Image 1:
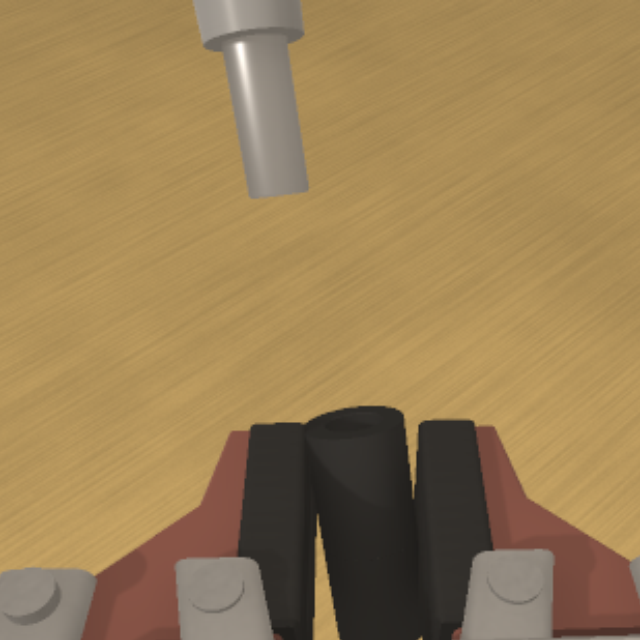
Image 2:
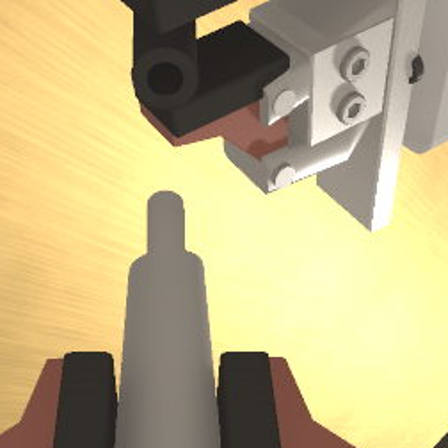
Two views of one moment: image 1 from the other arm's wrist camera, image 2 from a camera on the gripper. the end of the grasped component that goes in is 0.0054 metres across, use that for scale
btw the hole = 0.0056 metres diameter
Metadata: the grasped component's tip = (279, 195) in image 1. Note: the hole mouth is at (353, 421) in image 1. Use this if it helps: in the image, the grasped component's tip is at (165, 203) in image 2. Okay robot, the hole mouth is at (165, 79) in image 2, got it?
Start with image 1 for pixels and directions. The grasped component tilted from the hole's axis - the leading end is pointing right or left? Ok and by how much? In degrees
0.0°
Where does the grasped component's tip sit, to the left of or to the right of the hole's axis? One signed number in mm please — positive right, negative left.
-3.6
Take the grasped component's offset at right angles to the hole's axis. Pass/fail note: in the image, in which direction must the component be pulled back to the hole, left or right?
Right
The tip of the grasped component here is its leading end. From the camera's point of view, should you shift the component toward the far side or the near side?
The near side
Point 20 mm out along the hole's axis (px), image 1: (322, 209)
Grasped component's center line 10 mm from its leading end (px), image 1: (258, 68)
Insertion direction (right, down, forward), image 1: [0.12, 0.91, 0.40]
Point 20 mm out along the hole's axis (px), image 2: (165, 175)
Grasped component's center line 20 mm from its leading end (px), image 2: (166, 318)
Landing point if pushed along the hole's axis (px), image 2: (164, 101)
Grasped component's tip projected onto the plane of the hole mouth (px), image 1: (317, 424)
